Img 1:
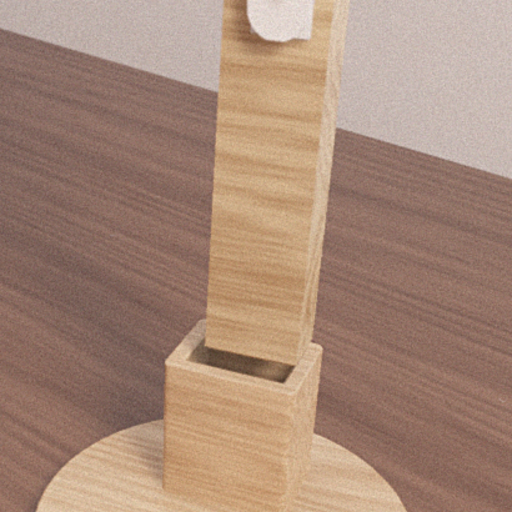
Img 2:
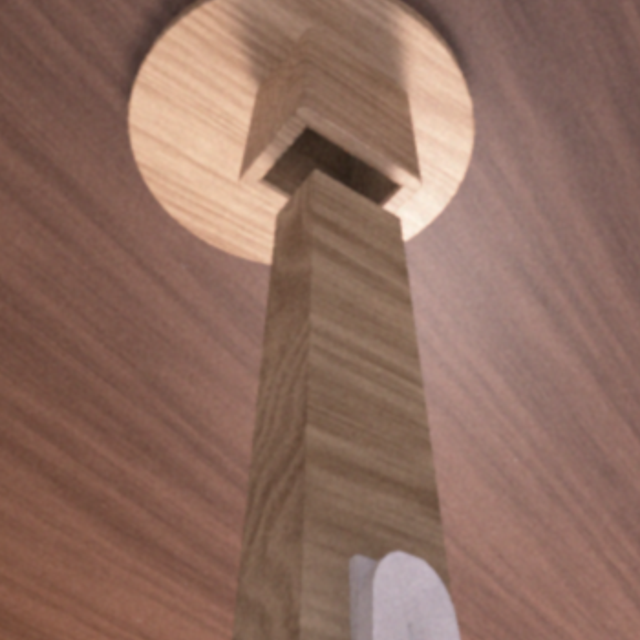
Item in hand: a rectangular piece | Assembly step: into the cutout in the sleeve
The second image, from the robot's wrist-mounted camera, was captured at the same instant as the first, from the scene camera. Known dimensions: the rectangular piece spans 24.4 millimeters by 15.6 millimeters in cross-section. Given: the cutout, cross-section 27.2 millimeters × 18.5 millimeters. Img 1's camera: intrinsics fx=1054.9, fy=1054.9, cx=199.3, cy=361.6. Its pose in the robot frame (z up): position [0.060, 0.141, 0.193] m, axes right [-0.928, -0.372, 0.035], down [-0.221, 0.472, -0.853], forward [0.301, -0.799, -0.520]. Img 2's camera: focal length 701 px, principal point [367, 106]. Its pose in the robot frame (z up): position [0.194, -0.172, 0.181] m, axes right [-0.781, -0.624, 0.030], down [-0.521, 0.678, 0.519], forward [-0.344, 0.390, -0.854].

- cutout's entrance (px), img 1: [245, 353]
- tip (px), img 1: [258, 344]
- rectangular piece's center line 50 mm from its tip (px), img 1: [274, 160]
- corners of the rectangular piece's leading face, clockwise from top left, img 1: [226, 324], [307, 342], [293, 366], [209, 347]
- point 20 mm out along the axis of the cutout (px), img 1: [249, 287]
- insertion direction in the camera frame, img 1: [-0.03, 0.85, 0.52]
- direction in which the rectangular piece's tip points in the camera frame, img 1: [-0.04, 0.86, 0.50]
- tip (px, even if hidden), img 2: [338, 213]
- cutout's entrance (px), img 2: [330, 183]
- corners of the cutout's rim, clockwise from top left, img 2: [307, 128], [399, 186], [352, 233], [260, 180]
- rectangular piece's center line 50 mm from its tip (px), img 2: [341, 397]
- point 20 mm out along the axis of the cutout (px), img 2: [329, 241]
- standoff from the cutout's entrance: 5.2 mm
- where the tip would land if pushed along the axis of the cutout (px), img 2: [339, 199]
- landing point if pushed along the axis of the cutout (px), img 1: [257, 362]

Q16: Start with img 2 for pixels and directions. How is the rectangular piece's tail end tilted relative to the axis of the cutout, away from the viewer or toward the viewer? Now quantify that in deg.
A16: toward, 1°

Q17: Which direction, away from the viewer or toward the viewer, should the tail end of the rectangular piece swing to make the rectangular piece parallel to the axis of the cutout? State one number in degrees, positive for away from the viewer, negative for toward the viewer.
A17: 1

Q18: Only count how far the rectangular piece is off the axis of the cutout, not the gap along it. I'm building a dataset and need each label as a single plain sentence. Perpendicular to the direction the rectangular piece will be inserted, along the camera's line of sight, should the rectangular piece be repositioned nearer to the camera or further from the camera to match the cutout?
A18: It should be repositioned nearer to the camera.

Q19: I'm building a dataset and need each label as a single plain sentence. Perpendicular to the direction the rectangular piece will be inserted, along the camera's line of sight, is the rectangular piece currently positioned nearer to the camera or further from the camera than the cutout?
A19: It is positioned further from the camera.

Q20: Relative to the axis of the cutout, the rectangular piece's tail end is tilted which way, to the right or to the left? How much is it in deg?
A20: right, 1°
